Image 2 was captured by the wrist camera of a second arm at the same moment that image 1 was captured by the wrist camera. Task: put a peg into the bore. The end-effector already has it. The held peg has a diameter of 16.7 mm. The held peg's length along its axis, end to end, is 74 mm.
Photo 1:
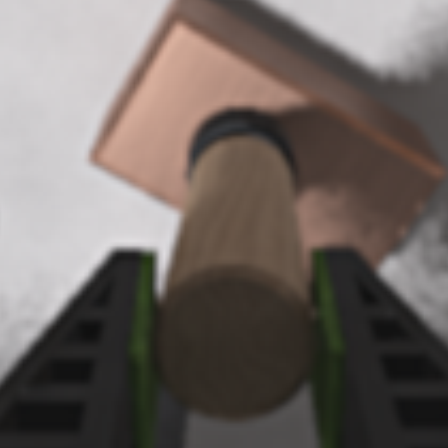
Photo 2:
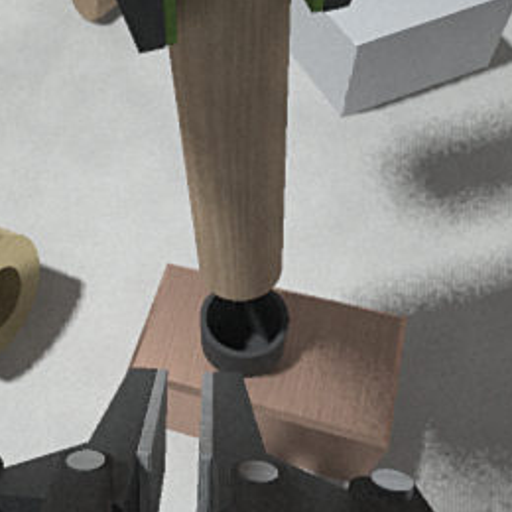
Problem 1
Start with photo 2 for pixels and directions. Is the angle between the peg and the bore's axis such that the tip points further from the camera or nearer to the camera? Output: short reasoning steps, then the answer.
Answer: Tip at (240, 270)
50 mm back along its center line: (228, 46)
If it were straight, that would be at (251, 68)
The difference has a component of 24.2 px further from the camera
At about 4.87 px/mm, that's 24.2 / 4.87 = 5.0 mm
Its tail end leans asin(5.0 / 50) = 6° that way, so its tip points nearer to the camera
Final answer: Nearer

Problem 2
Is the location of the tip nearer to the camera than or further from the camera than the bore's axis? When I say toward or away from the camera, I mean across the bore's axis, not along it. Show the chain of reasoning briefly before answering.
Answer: Photo 2: tip at (240, 270), bore at (244, 317)
Photo 1: tip at (241, 185), bore at (241, 175)
Let g be the gap along the axis, d the offset away from photo 2's camera, and s the offset to the right in photo 2
s ≈ -1.3 mm
In photo 2 it looks 9.5 mm out along the axis: 0.48 g + 0.88 d + 0.01 s = 9.5
In photo 1 it looks 1.6 mm out along the axis: 0.32 g - 0.87 d + 0.37 s = 1.6
Solving: g = 14.5 mm, d = 2.9 mm
Final answer: Further
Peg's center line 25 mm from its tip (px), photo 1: (239, 223)
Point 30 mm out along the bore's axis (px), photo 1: (244, 239)
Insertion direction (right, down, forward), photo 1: [0.00, -0.37, 0.93]
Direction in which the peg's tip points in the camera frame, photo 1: [0.03, -0.26, 0.97]
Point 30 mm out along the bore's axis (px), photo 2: (249, 237)
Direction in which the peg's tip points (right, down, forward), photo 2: [0.14, 0.59, 0.79]
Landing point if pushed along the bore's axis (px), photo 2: (238, 305)
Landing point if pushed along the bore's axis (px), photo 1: (240, 158)
